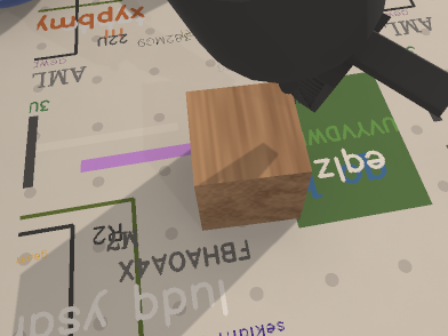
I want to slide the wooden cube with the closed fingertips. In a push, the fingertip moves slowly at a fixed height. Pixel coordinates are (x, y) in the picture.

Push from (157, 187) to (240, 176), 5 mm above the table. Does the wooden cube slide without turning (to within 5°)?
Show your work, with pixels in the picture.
In the picture, it goes mostly right.
The center of mass is at (244, 157). Projected to the push's height, it's at (244, 175).
The push's line passes through the center of mass.
Pushing right, through the center of mass, slides it with almost no turn.
Answer: Yes
